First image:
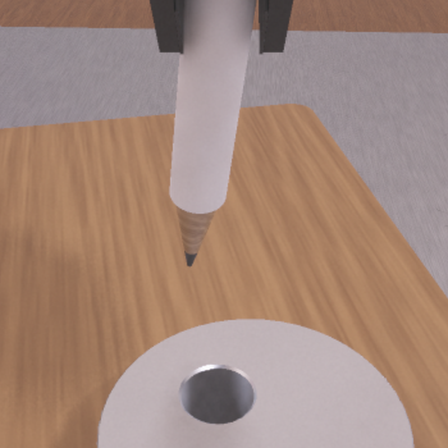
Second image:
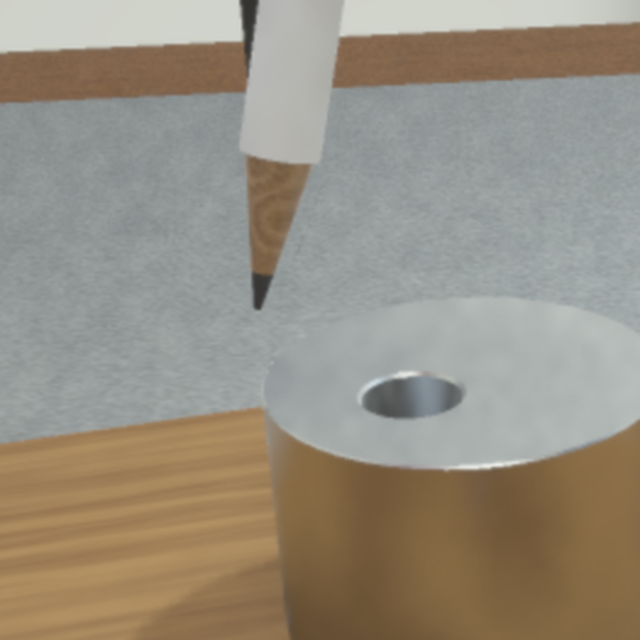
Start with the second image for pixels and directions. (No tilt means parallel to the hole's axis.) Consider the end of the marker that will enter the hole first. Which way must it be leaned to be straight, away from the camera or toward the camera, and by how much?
Away from the camera, 5°
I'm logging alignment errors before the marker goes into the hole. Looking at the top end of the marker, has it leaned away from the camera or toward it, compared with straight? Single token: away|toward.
away
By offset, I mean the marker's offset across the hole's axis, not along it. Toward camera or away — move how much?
5.1 mm away from the camera.
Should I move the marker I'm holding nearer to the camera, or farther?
I should move it farther.
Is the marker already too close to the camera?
Yes
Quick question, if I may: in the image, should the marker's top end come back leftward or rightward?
It should come back 13° leftward.
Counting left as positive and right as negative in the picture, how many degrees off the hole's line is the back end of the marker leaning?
-13°
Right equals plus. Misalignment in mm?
-23.8 mm
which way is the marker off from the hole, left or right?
left
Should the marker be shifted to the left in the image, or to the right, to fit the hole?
It should be shifted to the right.
